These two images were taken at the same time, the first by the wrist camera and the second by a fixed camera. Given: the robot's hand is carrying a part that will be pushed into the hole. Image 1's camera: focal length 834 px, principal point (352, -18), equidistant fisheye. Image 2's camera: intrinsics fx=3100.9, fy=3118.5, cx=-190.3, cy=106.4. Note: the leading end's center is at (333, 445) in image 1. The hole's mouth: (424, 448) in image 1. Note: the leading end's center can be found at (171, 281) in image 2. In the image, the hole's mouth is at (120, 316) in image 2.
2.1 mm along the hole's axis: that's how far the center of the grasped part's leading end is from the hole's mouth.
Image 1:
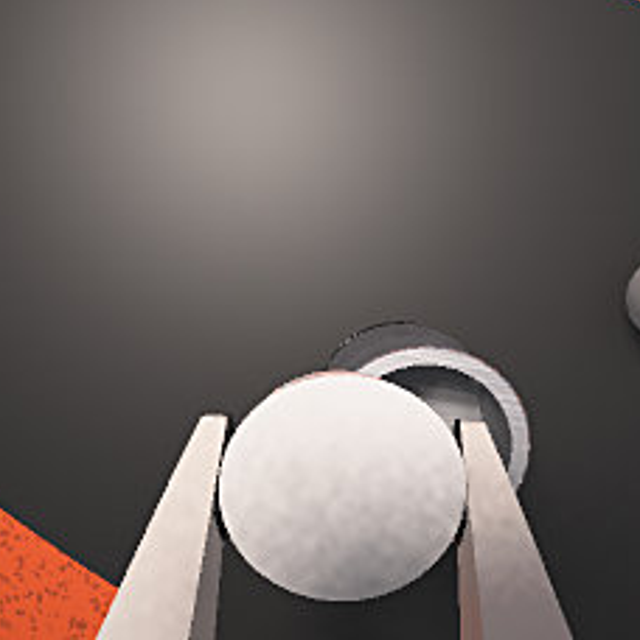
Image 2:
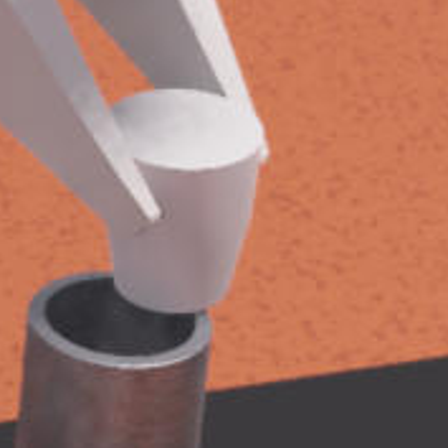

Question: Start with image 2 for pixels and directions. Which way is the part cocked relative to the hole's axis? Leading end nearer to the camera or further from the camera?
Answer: further
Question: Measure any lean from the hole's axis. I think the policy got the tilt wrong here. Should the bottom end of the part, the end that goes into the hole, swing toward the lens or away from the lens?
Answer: toward
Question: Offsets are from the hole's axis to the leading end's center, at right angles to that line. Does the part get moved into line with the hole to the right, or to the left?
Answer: left
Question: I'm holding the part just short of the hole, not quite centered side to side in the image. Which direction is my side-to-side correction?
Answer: Leftward.
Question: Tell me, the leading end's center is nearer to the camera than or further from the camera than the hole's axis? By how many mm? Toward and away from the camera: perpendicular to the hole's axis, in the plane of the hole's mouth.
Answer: further, 11.7 mm
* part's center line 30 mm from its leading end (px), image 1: (341, 485)
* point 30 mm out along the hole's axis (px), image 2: (134, 176)
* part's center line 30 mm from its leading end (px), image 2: (181, 146)
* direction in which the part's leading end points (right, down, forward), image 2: [-0.01, 0.87, 0.49]
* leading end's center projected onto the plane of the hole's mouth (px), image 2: (170, 291)
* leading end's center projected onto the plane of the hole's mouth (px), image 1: (333, 443)
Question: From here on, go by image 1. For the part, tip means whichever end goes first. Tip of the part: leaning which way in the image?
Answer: Left
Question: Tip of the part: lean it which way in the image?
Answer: Right
